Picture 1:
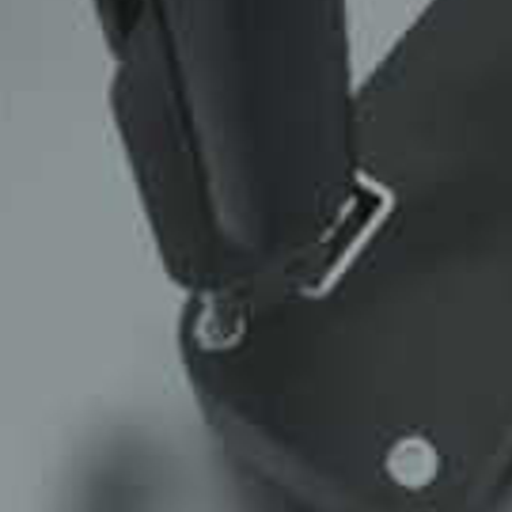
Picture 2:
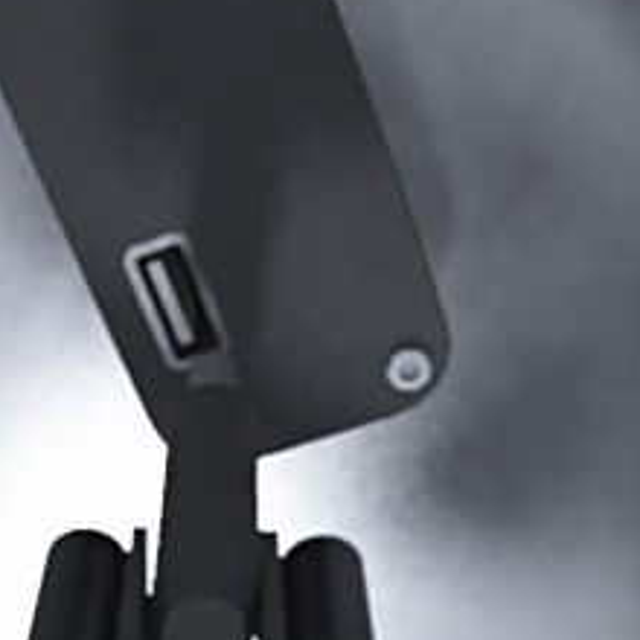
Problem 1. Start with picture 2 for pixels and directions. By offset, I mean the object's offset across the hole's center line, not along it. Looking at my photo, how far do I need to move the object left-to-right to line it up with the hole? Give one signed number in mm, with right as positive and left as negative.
-3.9 mm
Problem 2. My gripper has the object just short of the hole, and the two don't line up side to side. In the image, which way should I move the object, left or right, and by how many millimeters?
Left, 3.9 mm
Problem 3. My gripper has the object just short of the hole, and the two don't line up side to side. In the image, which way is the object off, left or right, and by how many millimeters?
Right, 3.9 mm
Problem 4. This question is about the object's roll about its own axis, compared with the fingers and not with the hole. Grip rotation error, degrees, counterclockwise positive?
-4°
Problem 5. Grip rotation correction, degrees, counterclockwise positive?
+4°
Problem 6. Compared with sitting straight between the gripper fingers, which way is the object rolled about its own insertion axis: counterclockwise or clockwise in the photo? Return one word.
clockwise
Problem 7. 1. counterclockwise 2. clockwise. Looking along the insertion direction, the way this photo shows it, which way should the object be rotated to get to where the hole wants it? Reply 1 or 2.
1
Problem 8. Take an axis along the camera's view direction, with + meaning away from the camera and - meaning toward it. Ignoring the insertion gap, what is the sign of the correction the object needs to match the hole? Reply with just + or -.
-
